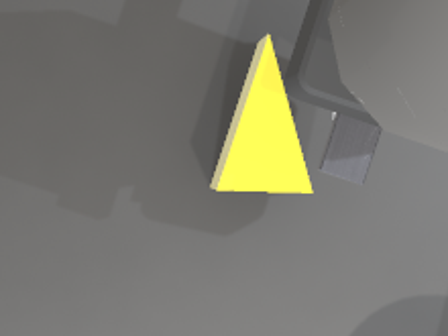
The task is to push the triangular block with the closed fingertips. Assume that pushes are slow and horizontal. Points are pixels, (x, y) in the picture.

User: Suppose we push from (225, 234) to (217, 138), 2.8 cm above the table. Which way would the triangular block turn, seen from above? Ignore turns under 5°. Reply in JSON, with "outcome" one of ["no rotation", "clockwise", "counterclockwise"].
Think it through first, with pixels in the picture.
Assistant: In the picture, it goes mostly up.
The center of mass is at (260, 139).
The push's line passes left of the center of mass.
Pushing up, left of the center of mass, turns it clockwise.
Answer: {"outcome": "clockwise"}
